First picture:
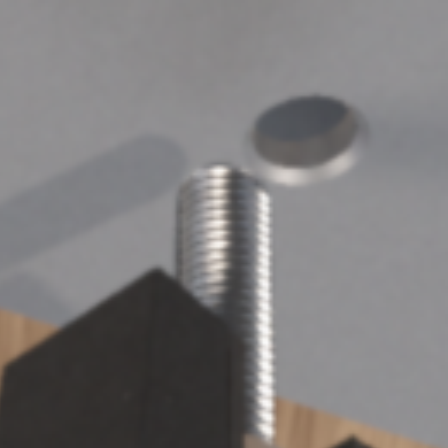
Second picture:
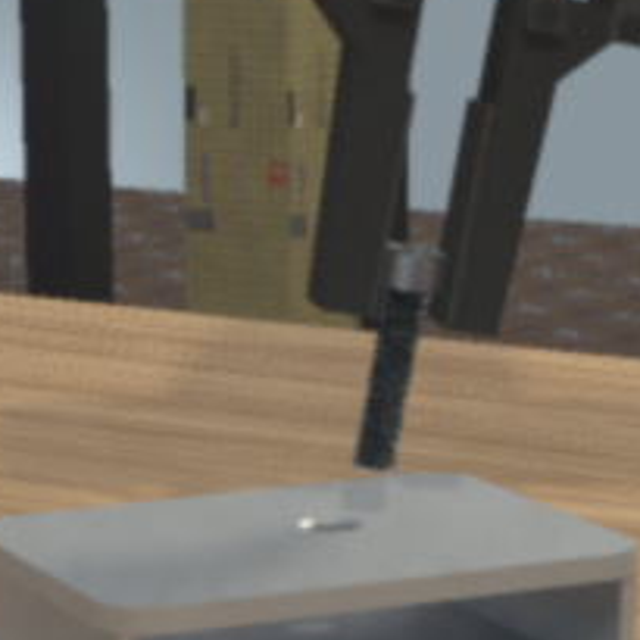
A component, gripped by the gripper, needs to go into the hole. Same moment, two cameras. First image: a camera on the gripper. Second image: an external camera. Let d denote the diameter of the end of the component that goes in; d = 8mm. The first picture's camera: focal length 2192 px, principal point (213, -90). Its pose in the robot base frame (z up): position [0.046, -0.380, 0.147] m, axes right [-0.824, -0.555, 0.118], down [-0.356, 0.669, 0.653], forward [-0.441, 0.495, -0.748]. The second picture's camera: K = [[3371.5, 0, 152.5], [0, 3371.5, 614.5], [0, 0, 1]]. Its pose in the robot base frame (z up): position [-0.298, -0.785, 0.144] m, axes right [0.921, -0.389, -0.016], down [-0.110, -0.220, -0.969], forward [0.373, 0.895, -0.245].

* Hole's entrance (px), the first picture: (306, 140)
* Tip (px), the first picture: (223, 196)
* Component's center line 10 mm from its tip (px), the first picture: (222, 279)
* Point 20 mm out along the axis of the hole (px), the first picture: (343, 321)
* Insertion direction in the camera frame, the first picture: [-0.12, -0.65, 0.75]
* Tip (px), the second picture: (372, 468)
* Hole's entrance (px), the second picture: (331, 524)
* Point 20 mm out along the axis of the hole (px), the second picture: (330, 409)
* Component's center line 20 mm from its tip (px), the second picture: (393, 355)
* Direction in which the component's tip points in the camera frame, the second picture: [-0.17, 0.96, 0.21]
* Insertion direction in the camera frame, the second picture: [0.02, 0.97, 0.24]
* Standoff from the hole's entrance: 9 mm
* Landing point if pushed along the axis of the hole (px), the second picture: (372, 517)
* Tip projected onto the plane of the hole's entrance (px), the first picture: (211, 122)
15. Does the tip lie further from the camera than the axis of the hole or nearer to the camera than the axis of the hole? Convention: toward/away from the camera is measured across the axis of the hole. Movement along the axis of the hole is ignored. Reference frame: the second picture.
Further
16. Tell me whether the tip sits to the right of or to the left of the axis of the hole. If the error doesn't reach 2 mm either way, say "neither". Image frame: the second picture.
Right
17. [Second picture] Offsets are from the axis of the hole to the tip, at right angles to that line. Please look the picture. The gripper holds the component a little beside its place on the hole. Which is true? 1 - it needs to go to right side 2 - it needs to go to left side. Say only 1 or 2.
2
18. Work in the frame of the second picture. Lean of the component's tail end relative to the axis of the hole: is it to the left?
No
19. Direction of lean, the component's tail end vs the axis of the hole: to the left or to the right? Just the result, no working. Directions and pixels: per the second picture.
Right
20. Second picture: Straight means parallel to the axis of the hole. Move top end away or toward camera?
toward
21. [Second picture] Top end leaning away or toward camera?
away
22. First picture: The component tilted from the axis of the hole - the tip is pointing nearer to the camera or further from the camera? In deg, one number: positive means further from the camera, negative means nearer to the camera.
+9
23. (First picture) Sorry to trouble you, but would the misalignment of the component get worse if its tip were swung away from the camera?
Yes
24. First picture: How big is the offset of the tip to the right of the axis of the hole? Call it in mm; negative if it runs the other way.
-8
